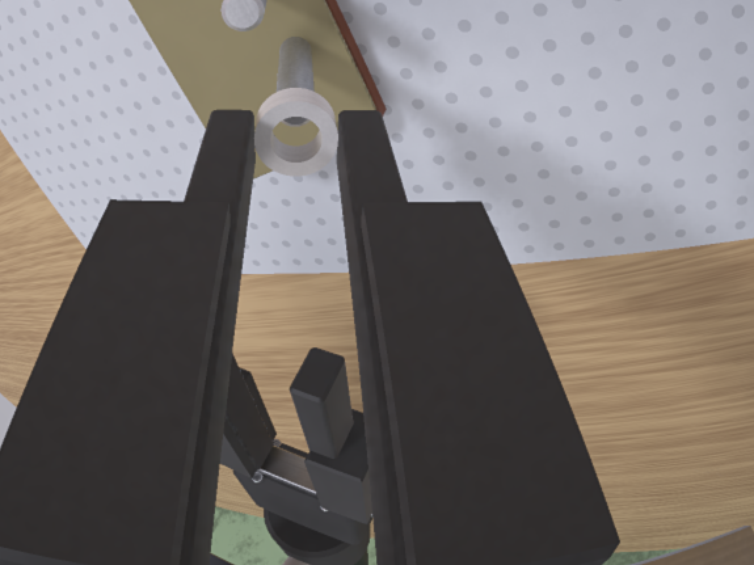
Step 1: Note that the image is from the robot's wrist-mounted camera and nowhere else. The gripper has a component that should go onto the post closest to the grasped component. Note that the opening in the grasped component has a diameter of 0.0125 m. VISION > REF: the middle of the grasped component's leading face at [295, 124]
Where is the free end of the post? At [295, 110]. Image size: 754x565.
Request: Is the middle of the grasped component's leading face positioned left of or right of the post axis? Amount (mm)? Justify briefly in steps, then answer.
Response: Leading end at [295, 124], post at [295, 110]
Gap along the axis ≈ 4.9 mm
Pushed straight on, it lands at [295, 116]
Its miss has a component of 0.7 px right
Scale that way ≈ 3.84 px/mm
Offset = 0.7 / 3.84 = 0.2 mm
Answer: 0.2 mm right
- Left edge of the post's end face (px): [279, 110]
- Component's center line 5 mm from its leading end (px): [296, 133]
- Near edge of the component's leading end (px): [295, 87]
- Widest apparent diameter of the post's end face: 32 px
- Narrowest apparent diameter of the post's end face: 29 px
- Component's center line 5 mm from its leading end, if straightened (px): [295, 133]
